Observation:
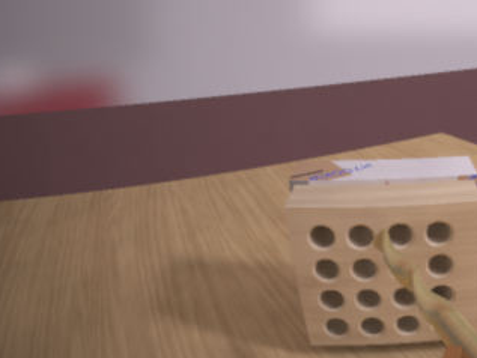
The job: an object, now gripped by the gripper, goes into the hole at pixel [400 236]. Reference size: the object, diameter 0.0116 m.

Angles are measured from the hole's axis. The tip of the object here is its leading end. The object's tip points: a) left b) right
a
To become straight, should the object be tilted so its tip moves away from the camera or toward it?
It should be tilted so its tip moves away from the camera.
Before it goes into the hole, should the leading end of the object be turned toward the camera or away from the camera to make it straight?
away
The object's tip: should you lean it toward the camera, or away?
away
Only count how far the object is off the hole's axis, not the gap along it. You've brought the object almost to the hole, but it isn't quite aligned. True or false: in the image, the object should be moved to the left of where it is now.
False
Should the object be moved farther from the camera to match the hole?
Yes
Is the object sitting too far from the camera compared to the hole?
No
